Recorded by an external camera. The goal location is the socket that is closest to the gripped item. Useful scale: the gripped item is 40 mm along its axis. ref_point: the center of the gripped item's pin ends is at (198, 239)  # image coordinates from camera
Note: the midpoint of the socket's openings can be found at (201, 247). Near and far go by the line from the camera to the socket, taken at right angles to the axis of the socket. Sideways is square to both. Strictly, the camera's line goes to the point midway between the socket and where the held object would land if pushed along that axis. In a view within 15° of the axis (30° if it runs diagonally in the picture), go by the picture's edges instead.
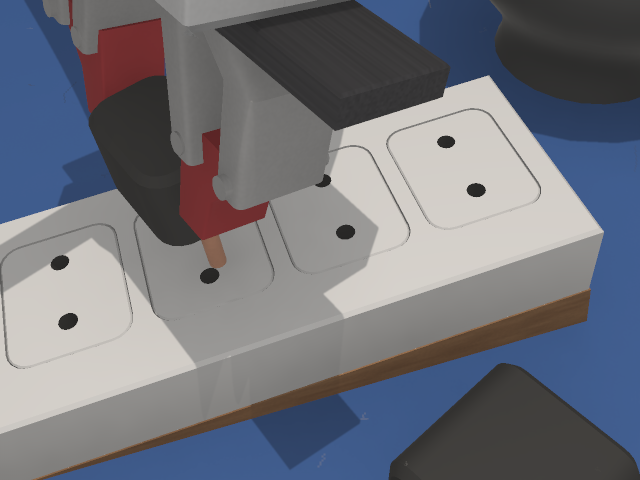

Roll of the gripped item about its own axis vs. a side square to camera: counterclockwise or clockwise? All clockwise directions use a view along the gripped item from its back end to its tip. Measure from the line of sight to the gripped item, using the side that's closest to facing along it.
counterclockwise

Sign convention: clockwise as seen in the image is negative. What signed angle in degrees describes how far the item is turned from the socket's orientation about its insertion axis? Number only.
19

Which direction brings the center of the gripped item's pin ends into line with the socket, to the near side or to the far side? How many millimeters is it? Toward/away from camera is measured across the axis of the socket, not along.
near side, 1.7 mm

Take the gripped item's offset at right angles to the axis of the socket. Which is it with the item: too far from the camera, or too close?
Too far from the camera, 1.7 mm.

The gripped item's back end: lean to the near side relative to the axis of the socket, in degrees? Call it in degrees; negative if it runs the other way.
0

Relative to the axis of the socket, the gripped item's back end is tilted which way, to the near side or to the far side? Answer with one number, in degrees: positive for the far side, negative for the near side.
0
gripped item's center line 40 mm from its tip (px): (156, 122)
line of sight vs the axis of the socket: 41°
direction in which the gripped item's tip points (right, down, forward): [0.11, 0.62, 0.77]
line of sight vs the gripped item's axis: 41°
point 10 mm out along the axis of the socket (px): (192, 222)
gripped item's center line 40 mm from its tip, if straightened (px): (156, 123)
